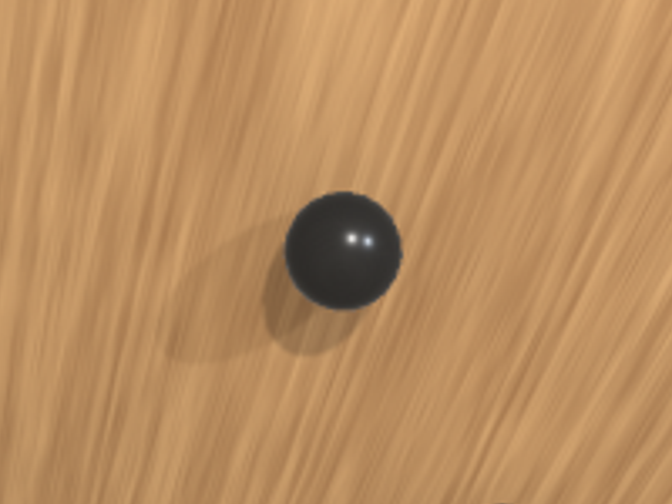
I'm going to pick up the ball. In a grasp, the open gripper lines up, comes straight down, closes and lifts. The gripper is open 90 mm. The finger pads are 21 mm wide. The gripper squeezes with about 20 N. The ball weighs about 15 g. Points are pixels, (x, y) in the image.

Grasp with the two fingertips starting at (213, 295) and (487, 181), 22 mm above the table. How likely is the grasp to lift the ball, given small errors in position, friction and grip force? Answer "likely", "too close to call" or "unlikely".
likely
